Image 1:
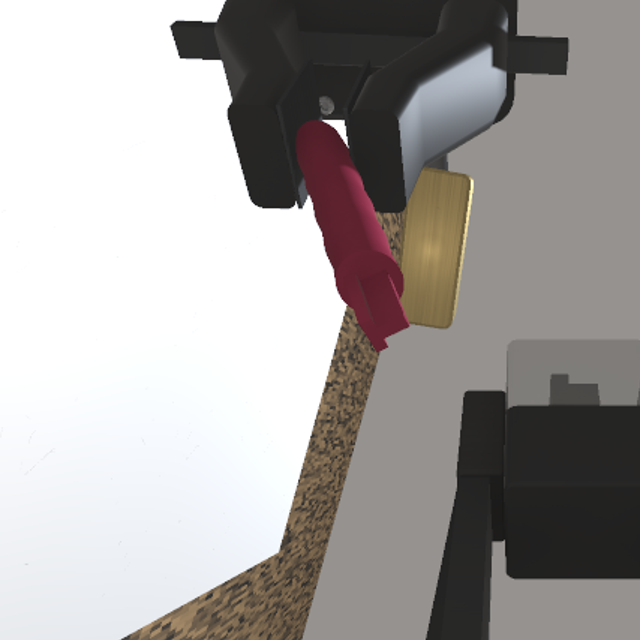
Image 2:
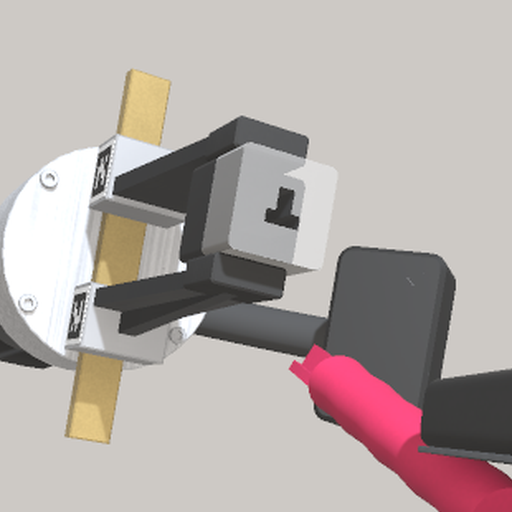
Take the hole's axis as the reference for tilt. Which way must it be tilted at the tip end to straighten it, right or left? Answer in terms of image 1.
left
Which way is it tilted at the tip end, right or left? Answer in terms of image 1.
right
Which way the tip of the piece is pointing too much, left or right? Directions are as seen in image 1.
It points too much to the right.
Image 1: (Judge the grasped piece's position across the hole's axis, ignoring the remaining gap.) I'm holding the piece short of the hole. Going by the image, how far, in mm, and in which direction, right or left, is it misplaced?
28.9 mm, left
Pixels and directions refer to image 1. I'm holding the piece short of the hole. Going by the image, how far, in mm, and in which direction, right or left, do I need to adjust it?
28.9 mm, right
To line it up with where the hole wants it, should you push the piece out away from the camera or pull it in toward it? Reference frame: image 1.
Push out
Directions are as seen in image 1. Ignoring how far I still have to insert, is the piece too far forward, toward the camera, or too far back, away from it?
It's too far forward.
